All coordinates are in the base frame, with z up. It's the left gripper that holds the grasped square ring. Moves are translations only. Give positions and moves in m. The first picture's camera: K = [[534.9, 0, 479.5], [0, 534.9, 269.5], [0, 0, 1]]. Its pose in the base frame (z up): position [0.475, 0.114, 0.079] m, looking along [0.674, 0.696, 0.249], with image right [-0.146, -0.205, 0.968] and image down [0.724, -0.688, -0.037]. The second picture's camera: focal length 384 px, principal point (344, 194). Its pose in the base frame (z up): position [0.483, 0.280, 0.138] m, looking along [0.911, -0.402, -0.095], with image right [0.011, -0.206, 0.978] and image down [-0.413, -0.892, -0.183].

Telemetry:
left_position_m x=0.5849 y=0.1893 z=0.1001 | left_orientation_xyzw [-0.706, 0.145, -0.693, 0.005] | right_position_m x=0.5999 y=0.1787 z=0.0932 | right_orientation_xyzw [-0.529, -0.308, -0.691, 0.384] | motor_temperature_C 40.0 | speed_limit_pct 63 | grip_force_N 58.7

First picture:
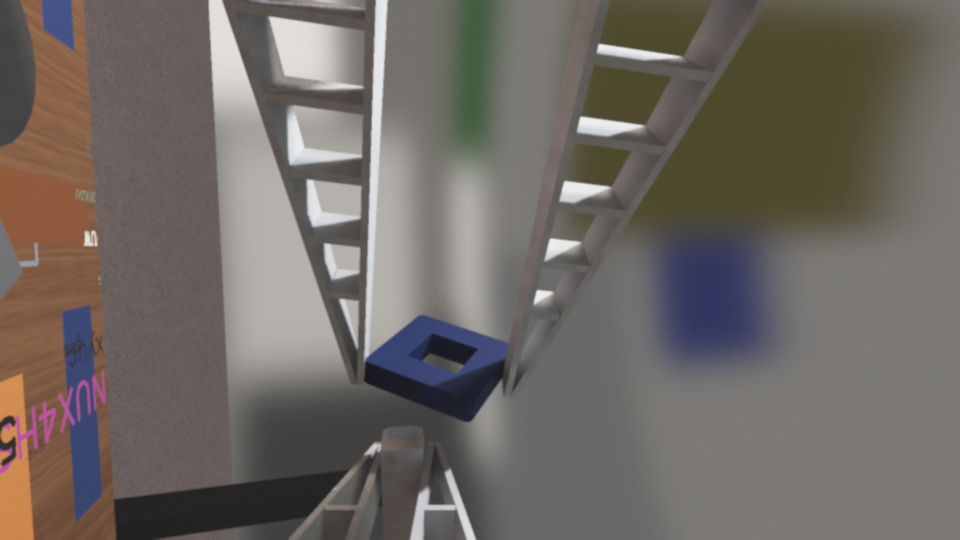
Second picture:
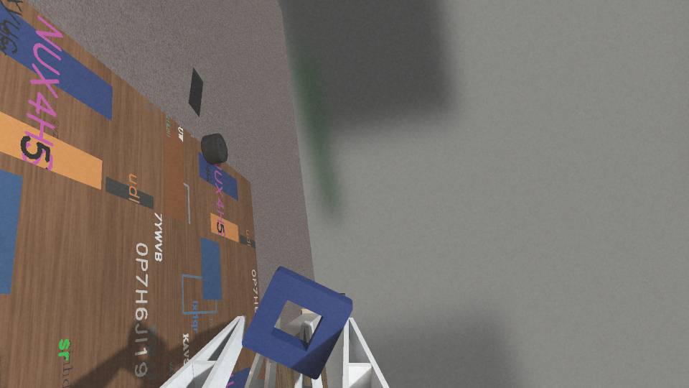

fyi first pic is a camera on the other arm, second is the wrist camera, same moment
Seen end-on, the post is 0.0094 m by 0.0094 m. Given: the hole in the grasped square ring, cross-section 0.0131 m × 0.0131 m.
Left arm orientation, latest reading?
[-0.706, 0.145, -0.693, 0.005]

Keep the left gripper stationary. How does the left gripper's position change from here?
x=0.0000 y=0.0000 z=0.0000

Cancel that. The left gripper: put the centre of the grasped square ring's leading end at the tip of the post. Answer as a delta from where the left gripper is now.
x=0.0013 y=-0.0145 z=-0.0112
